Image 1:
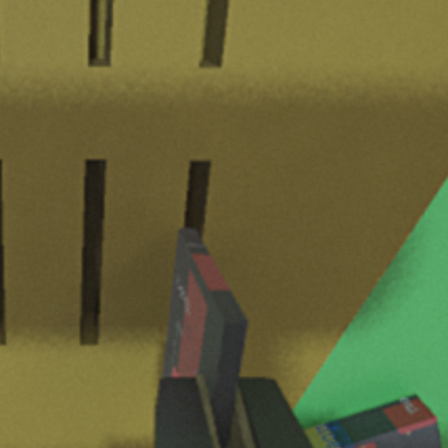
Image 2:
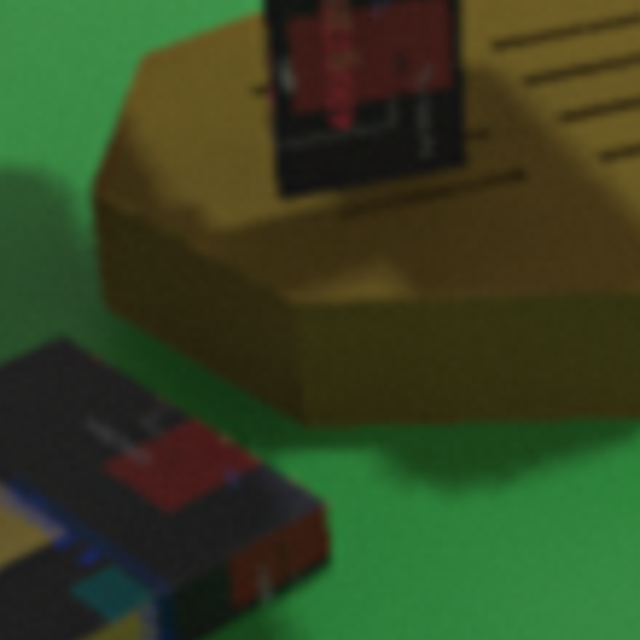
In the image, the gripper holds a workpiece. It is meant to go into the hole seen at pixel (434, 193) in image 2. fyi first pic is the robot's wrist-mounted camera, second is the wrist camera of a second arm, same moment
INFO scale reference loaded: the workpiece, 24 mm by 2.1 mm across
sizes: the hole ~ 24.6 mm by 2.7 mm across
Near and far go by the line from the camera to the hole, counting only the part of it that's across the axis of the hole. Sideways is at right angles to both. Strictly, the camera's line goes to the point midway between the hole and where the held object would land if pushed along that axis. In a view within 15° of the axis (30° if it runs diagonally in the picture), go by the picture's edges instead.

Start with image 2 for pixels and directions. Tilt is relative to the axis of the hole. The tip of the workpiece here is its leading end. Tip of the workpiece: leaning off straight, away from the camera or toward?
Toward
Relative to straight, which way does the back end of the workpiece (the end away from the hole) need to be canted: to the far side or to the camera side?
Camera side
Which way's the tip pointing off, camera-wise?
Toward the camera.
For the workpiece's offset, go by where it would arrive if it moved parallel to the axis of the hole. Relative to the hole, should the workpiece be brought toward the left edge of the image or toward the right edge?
It should be brought toward the right edge.
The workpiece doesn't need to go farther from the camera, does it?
Yes, it does.
